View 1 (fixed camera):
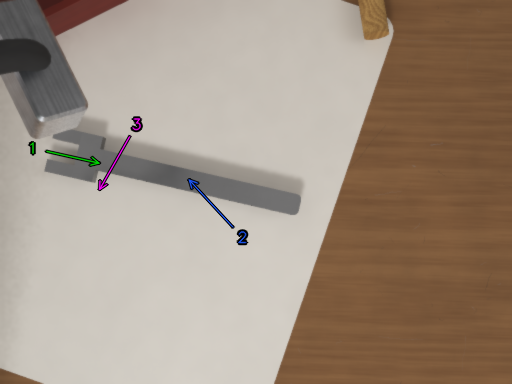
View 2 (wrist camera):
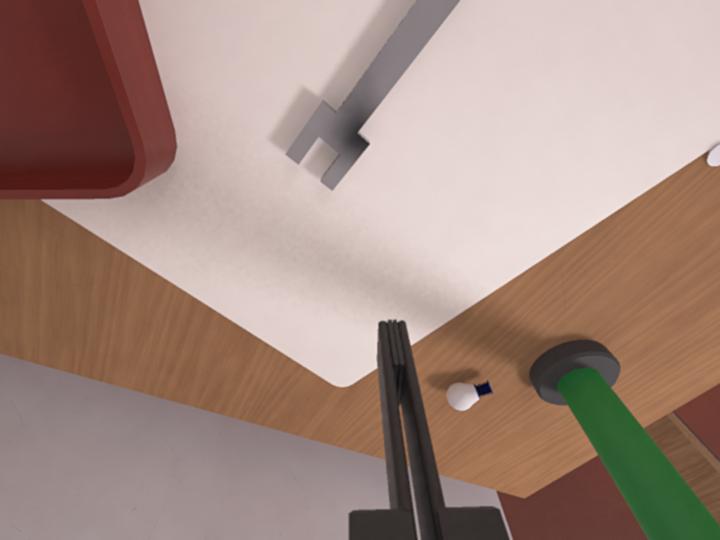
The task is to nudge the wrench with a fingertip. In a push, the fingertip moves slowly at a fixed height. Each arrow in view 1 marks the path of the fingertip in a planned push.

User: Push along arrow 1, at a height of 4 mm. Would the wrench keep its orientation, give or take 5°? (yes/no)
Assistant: yes
